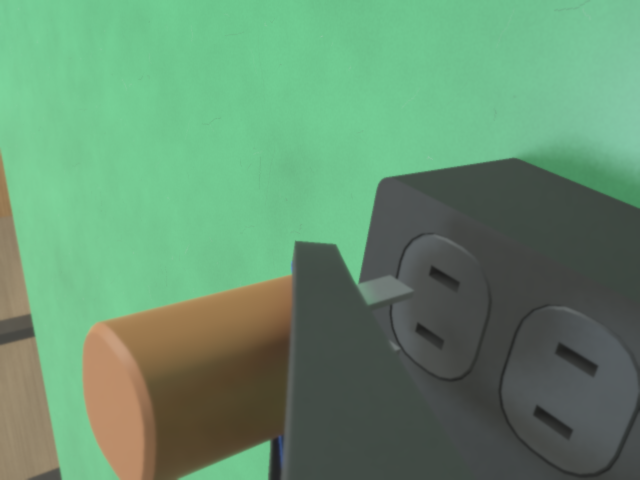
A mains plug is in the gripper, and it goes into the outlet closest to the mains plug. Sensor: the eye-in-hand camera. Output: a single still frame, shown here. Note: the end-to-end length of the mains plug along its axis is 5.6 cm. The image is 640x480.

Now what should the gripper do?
Shift the mains plug 1 mm down in the image and 4 mm towards the camera. Then guide it straight in.
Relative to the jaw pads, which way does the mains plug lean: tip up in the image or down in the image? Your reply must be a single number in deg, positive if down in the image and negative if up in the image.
0
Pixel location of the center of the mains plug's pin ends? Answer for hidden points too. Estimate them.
(396, 315)
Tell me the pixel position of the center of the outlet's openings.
(436, 308)
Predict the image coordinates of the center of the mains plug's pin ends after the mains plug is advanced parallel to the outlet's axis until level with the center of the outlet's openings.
(418, 307)
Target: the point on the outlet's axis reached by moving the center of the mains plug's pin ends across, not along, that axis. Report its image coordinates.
(413, 315)
